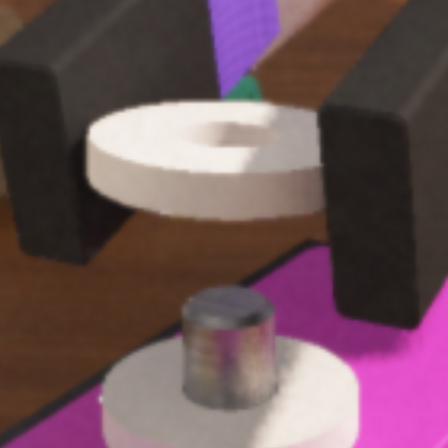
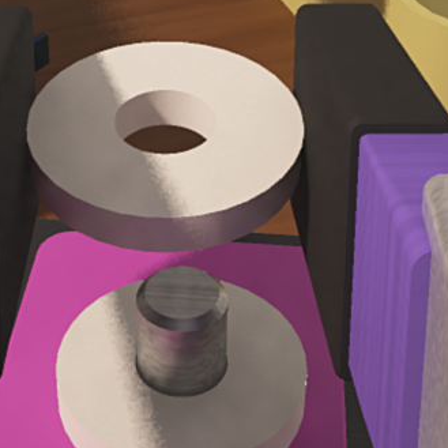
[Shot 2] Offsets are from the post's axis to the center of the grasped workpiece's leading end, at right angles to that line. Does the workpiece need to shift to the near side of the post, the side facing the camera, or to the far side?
near

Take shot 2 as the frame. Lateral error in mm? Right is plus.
-2 mm

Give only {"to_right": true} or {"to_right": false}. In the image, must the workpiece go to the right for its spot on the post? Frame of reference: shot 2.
{"to_right": true}

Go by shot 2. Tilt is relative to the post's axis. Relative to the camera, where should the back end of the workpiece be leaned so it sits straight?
Away from the camera
